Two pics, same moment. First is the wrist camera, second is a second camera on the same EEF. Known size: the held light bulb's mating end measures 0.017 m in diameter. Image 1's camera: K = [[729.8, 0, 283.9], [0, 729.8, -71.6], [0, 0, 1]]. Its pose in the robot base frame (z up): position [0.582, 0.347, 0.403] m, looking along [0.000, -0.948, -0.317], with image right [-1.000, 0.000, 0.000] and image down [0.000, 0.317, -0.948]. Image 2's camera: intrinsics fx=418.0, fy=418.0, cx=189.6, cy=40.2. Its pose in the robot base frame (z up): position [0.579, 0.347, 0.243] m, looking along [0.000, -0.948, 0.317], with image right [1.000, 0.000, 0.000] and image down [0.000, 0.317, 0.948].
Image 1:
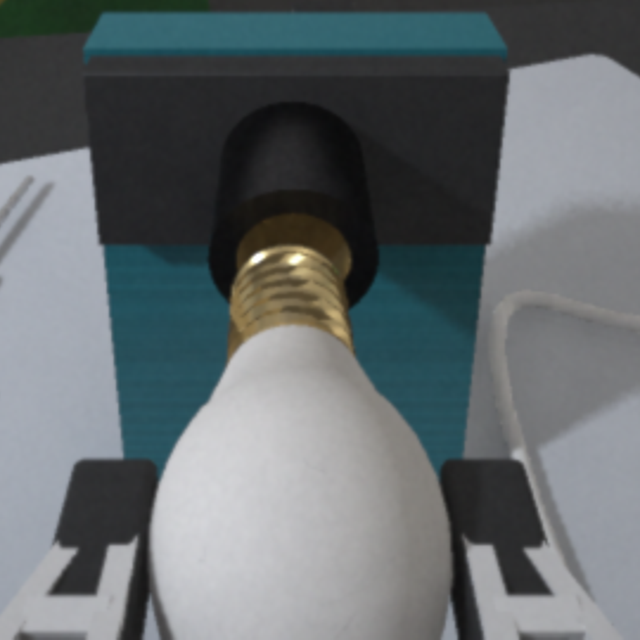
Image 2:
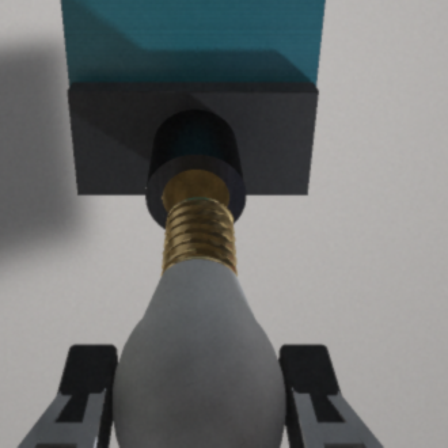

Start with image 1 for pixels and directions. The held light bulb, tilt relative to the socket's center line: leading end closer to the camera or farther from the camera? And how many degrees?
Farther, 8°
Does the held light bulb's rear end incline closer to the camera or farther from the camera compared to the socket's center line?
Closer
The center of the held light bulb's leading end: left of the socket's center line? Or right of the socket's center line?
Left
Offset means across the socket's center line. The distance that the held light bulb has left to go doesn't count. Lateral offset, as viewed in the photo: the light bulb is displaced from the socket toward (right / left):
Left
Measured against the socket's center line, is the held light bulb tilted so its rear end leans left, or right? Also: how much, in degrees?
Right, 2°
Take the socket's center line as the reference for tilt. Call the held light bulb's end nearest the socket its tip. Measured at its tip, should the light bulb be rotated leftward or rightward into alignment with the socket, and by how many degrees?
Rightward, 2°
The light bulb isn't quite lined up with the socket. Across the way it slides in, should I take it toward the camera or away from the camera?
away
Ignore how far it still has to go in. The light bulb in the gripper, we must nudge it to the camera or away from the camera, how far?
Away from the camera, 0.7 mm.
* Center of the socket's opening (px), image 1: (293, 260)
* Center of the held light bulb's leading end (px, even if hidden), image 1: (288, 292)
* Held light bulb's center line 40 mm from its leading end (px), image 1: (301, 583)
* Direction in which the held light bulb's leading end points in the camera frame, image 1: [-0.03, -0.19, 0.98]
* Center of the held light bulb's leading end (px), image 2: (199, 219)
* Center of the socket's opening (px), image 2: (195, 198)
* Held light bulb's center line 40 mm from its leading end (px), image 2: (198, 422)
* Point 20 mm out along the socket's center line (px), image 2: (197, 259)
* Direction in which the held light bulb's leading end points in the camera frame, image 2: [0.03, -0.44, 0.90]
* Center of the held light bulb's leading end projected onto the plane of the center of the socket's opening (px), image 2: (199, 200)
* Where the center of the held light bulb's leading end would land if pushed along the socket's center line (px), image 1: (288, 256)
